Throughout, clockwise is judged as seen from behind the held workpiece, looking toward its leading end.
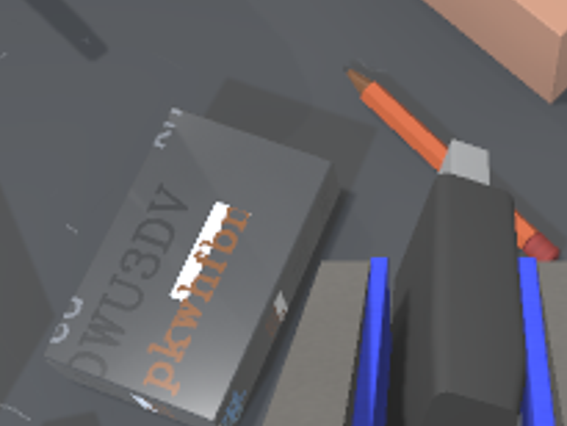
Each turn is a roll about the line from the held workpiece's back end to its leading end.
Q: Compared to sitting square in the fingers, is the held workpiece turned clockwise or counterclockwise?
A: clockwise
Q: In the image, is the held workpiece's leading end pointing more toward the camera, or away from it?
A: away
